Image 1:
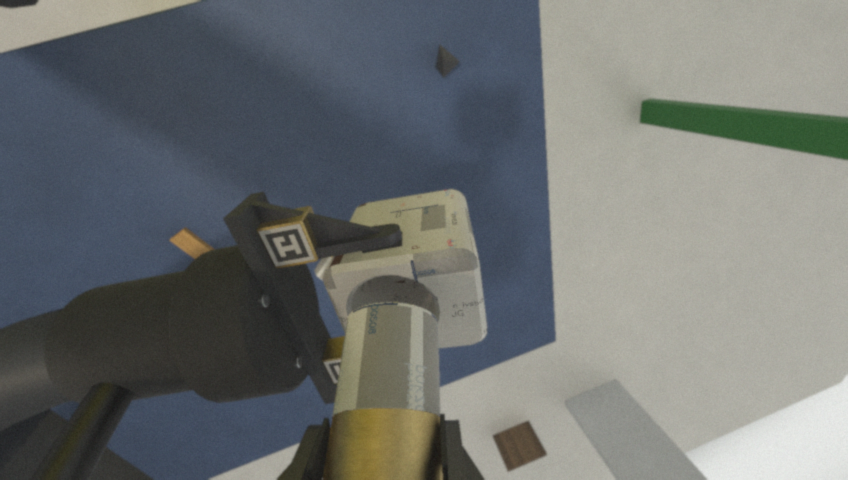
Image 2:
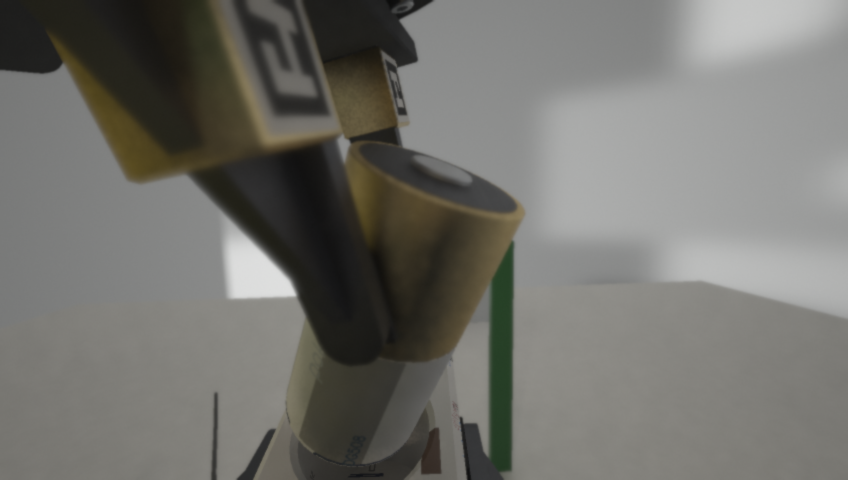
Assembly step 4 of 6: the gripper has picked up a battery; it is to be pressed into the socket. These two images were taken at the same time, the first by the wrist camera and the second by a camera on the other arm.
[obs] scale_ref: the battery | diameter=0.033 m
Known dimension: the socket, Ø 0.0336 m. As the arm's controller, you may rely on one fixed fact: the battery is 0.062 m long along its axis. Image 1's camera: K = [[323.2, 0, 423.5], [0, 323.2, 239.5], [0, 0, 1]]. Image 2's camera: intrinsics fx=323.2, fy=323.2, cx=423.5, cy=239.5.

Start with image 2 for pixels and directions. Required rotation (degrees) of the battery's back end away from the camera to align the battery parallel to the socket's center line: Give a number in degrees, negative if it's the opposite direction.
9
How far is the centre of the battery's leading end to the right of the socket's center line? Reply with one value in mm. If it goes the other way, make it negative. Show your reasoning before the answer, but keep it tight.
Leading end at (354, 398), socket at (364, 423)
Gap along the axis ≈ 7.6 mm
Pushed straight in, it lands at (358, 419)
Its miss has a component of 5.9 px to the left
Scale that way ≈ 4.0 px/mm
Offset = 5.9 / 4.0 = 1.5 mm
Answer: -1.5
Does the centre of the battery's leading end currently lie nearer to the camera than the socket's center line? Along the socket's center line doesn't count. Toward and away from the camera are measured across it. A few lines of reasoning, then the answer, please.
Image 2: leading end at (354, 398), socket at (364, 423)
Image 1: leading end at (392, 322), socket at (393, 312)
Let g be the gap along the axis, d the offset away from image 2's camera, and s the offset to the right in image 2
s ≈ -1.5 mm
In image 2 it looks 6.2 mm out along the axis: 0.64 g + 0.77 d + 0.01 s = 6.2
In image 1 it looks 3.6 mm out along the axis: 0.69 g - 0.44 d + 0.58 s = 3.6
Solving: g = 7.6 mm, d = 1.8 mm
Answer: no
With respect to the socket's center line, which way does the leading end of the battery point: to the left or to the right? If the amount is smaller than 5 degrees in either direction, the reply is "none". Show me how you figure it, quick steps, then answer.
Leading end at (354, 398)
50 mm back along its center line: (420, 227)
If it were straight, that would be at (325, 209)
The difference has a component of 87.7 px to the right
At about 5.16 px/mm, that's 87.7 / 5.16 = 17.0 mm
Its back end leans asin(17.0 / 50) = 20° that way, so its leading end points to the left
Answer: left
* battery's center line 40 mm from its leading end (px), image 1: (385, 452)
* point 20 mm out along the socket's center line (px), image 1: (386, 353)
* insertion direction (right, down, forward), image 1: [0.03, -0.50, 0.86]
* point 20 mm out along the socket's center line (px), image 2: (355, 363)
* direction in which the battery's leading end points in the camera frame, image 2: [-0.34, 0.85, 0.40]
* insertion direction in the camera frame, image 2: [0.03, 0.92, 0.38]
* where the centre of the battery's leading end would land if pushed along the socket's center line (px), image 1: (395, 308)
